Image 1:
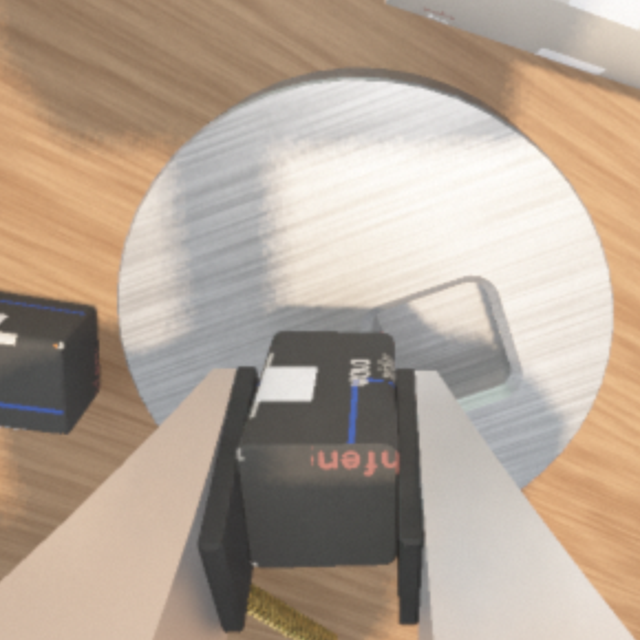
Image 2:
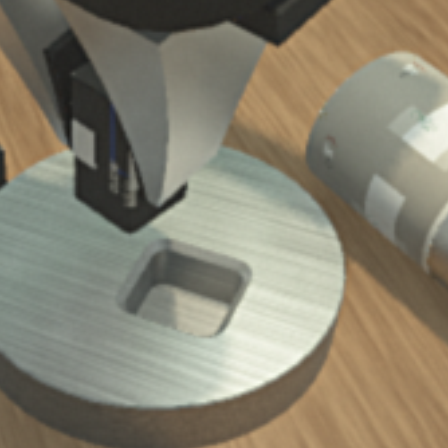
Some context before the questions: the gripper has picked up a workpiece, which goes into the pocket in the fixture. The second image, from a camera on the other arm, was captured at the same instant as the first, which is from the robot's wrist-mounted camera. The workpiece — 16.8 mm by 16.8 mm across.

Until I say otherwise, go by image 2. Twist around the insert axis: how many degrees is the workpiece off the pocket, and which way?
21°, clockwise
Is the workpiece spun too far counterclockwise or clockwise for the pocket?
Clockwise
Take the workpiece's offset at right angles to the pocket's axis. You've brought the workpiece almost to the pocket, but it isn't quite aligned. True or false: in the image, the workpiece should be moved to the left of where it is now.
False
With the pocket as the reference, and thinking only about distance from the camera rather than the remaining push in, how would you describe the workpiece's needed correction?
Closer to the camera
